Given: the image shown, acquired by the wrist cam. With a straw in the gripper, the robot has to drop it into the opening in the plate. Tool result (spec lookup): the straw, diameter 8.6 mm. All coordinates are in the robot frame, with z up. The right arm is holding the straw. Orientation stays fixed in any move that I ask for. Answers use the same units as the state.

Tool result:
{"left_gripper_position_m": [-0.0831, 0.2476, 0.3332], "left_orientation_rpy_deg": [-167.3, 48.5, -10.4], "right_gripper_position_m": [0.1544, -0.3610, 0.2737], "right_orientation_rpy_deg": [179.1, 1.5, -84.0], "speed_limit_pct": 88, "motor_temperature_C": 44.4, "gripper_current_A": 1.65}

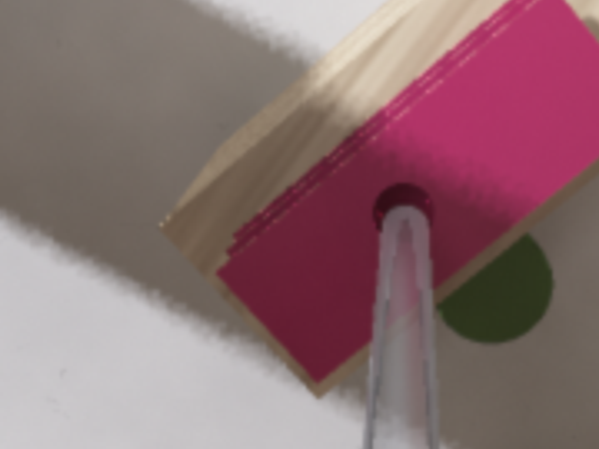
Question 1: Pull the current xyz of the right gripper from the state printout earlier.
[0.1544, -0.3610, 0.2737]
